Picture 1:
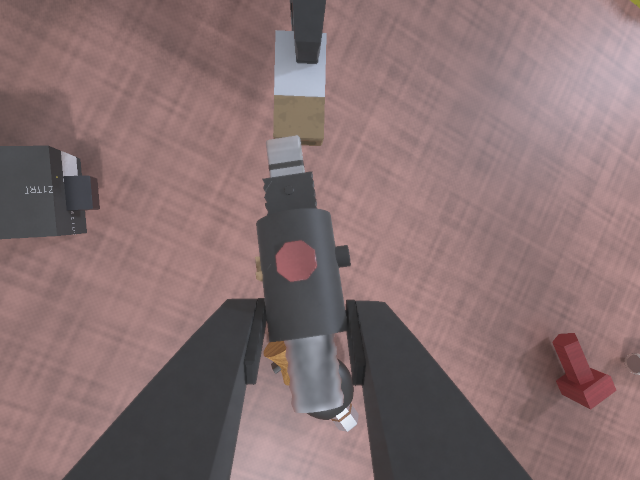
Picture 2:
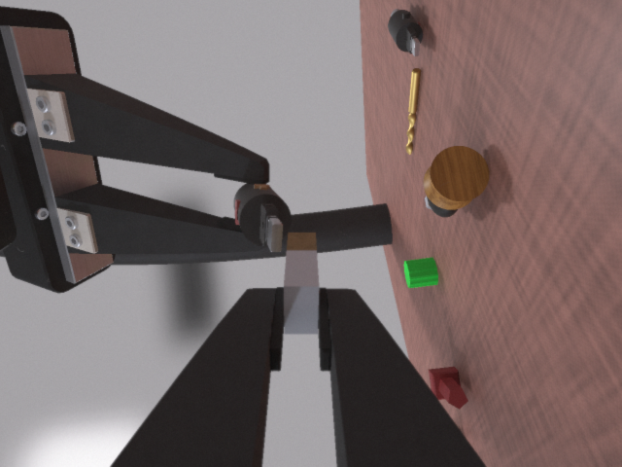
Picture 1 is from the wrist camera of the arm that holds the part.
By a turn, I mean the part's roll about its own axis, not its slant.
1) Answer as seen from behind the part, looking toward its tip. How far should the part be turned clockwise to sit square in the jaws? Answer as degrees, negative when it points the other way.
4
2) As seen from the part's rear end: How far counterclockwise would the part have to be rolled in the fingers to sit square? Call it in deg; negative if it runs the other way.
-4
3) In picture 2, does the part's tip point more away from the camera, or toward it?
Toward
